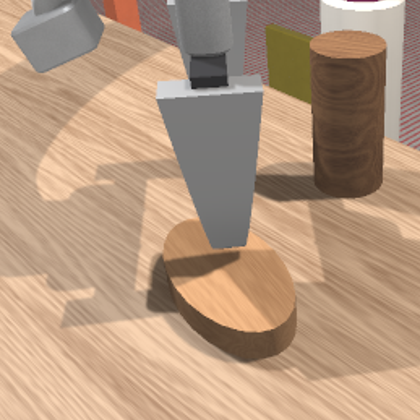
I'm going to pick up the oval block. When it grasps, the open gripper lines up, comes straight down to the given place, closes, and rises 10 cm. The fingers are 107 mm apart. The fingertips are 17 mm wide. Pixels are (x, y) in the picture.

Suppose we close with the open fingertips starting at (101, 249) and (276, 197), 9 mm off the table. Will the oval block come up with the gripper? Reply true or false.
false
